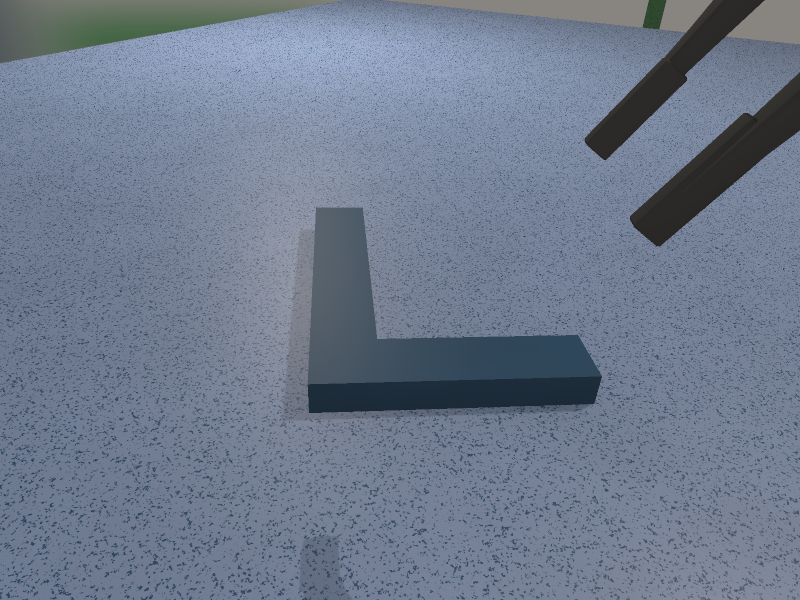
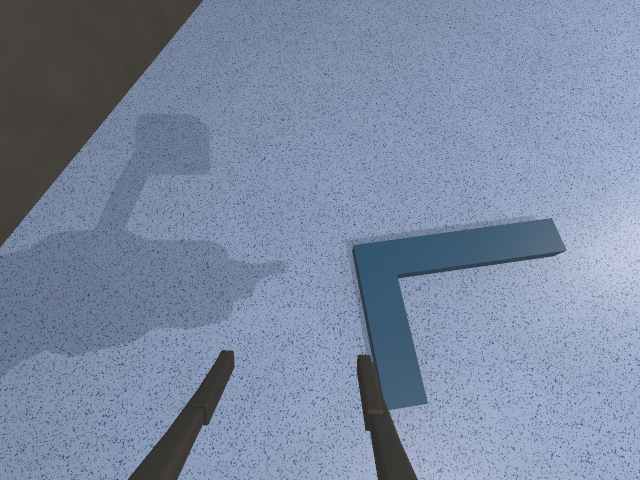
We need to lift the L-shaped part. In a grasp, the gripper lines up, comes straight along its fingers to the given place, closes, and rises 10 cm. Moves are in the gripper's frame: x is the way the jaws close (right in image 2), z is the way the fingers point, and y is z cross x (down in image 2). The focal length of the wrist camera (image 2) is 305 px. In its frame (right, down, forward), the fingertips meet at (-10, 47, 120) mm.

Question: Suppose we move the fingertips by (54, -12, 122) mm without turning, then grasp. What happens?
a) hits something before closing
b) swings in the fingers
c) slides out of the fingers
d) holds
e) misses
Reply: e

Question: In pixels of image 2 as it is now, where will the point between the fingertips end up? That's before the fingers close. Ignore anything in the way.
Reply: (381, 250)

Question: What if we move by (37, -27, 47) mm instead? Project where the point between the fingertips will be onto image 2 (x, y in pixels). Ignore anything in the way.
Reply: (375, 260)

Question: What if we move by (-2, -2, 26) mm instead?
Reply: (295, 321)
